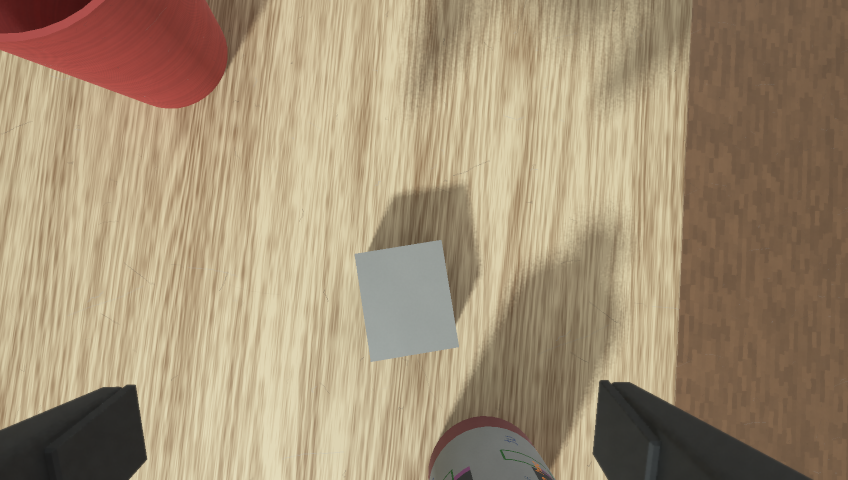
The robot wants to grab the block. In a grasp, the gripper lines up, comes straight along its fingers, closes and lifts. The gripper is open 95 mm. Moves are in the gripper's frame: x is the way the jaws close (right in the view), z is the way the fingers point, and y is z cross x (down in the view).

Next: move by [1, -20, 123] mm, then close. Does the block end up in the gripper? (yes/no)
no

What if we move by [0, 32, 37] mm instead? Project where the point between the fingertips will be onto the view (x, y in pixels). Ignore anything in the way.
[386, 436]
